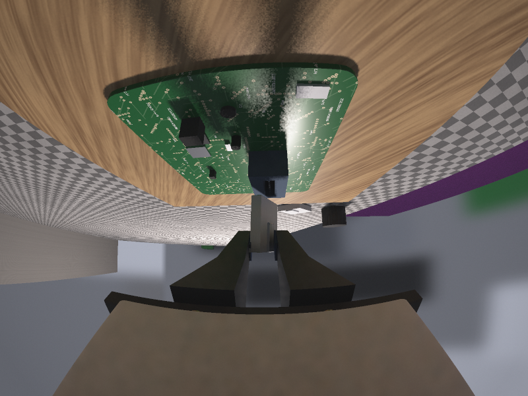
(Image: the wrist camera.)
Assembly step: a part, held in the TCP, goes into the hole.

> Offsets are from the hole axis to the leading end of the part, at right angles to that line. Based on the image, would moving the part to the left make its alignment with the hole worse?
Yes
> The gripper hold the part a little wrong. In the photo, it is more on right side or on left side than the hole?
Left side
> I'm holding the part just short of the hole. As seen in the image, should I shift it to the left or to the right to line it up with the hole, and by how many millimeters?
To the right, 2.3 mm
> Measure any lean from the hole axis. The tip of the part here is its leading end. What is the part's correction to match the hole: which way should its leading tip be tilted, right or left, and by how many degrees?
Left, 2 degrees
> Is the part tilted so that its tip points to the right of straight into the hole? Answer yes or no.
yes
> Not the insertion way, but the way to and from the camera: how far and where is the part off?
9.9 mm too far from the camera
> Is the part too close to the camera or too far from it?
Too far
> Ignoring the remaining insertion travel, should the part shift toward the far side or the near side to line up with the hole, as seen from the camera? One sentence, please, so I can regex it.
It should shift toward the near side.
